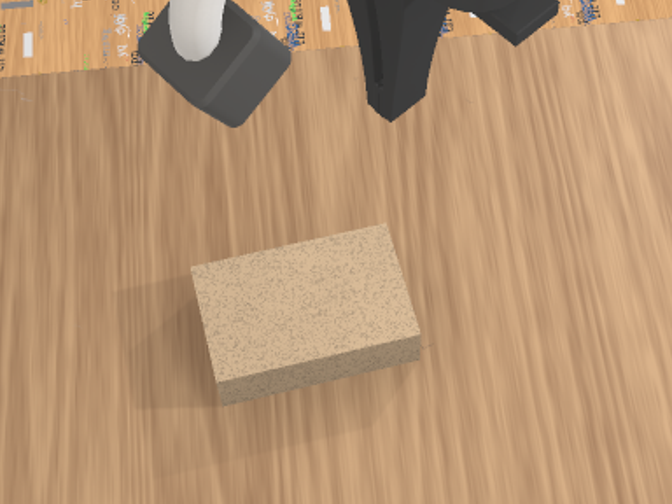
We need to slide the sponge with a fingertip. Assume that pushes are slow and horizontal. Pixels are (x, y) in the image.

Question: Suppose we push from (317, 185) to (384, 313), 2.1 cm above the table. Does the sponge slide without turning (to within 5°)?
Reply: No
